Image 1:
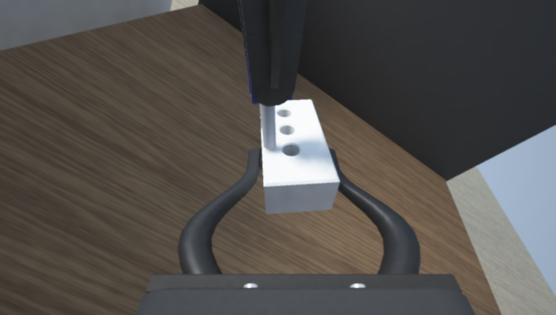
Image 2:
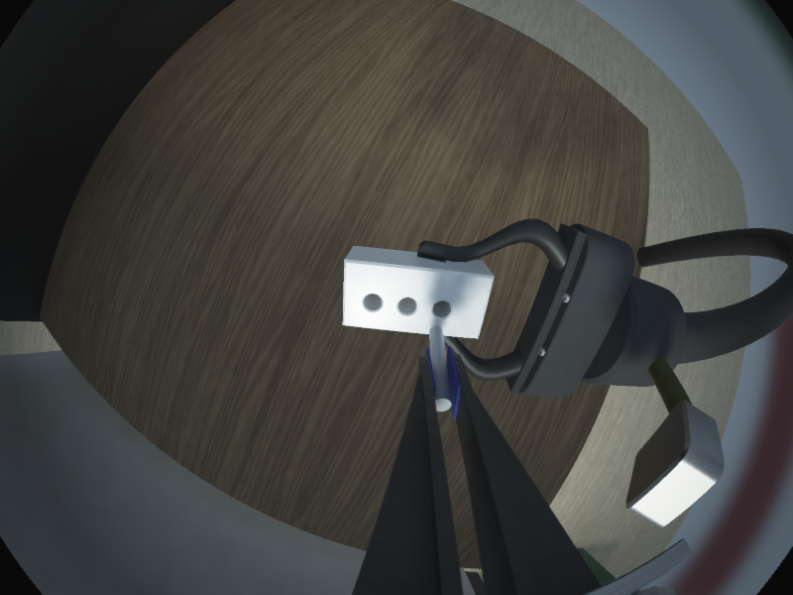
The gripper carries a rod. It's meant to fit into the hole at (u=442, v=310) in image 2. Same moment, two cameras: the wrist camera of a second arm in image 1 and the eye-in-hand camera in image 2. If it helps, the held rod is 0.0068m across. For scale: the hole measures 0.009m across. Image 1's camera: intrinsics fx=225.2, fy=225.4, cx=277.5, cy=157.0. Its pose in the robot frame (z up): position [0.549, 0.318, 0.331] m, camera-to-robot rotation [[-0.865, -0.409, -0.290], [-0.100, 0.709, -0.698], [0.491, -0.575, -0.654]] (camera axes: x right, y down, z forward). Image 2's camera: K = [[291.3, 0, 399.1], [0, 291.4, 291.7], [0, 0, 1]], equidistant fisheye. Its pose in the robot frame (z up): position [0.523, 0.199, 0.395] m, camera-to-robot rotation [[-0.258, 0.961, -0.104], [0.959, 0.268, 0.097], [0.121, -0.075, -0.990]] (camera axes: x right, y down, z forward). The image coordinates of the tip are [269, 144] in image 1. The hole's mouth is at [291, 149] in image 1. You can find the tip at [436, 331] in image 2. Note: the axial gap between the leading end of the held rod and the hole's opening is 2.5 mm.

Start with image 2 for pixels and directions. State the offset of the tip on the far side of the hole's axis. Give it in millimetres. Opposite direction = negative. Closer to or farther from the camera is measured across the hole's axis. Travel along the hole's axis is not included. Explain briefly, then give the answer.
Image 2: tip at [436, 331], hole at [442, 310]
Image 1: tip at [269, 144], hole at [291, 149]
Let g be the gap along the axis, d the offset away from image 2's camera, and s the offset to the right in image 2
s ≈ -4.9 mm
In image 2 it looks 9.5 mm out along the axis: 0.48 g + 0.88 d + 0.03 s = 9.5
In image 1 it looks 1.5 mm out along the axis: 0.73 g - 0.33 d - 0.6 s = 1.5
Solving: g = 2.4 mm, d = 9.7 mm
Answer: 9.7

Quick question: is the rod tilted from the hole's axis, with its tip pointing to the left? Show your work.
Tip at [436, 331]
30 mm back along its center line: [439, 372]
If it were straight, that would be at [442, 371]
The difference has a component of 3.2 px to the left
At about 2.5 px/mm, that's 3.2 / 2.5 = 1.3 mm
Its rear end leans asin(1.3 / 30) = 2° that way, so its tip points to the right
Answer: No
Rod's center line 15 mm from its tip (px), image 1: [268, 120]
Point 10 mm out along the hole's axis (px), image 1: [291, 134]
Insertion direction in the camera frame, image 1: [0.00, 0.70, 0.71]
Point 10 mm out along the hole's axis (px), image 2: [444, 320]
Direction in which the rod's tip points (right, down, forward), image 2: [0.06, -0.42, 0.90]
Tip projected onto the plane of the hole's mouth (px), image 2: [435, 329]
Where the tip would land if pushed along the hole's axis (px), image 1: [270, 148]
